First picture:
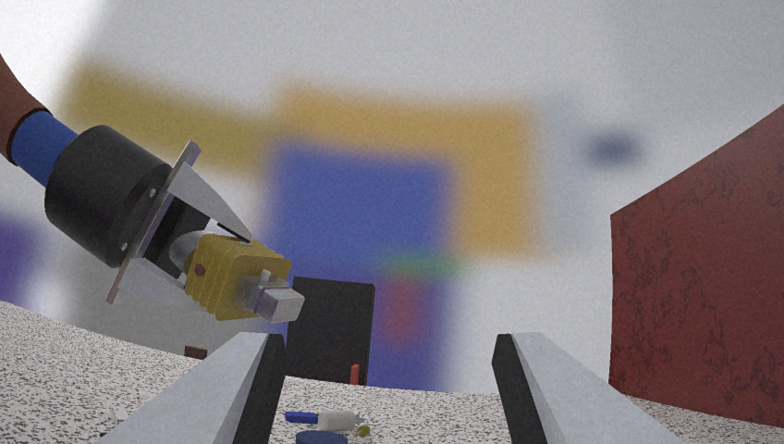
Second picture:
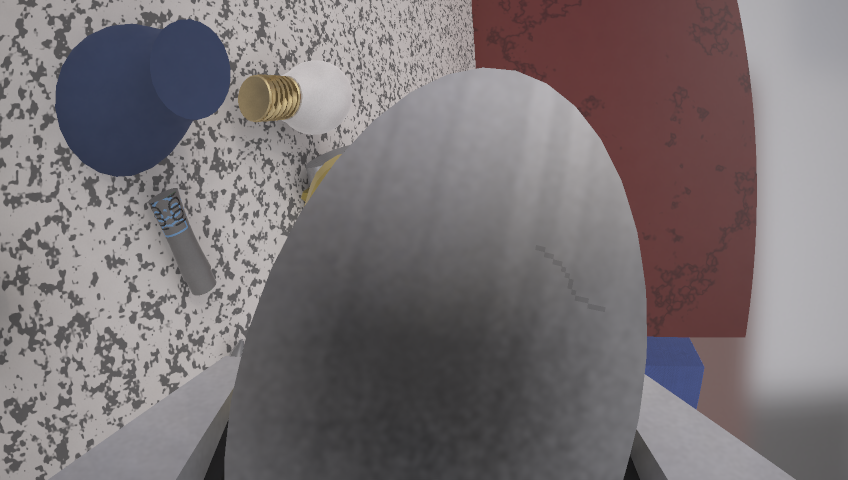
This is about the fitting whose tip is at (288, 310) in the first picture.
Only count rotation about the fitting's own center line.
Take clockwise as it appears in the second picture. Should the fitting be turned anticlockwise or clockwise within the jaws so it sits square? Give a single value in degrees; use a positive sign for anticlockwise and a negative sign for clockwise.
13.2
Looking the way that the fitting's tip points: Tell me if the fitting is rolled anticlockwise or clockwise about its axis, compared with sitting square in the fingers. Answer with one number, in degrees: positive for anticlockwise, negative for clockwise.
-13.2
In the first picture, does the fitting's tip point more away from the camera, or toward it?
Toward
